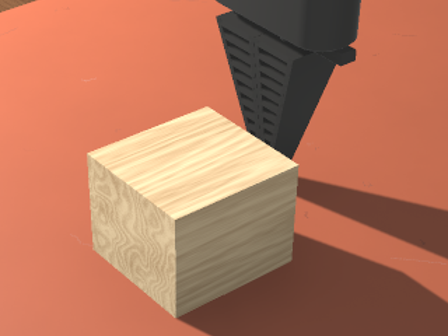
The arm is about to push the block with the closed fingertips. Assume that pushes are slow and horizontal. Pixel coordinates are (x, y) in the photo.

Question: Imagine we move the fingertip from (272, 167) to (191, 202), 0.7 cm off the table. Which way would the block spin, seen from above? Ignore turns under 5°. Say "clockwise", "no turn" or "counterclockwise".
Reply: counterclockwise

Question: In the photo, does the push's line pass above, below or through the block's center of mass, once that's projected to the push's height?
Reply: Above it
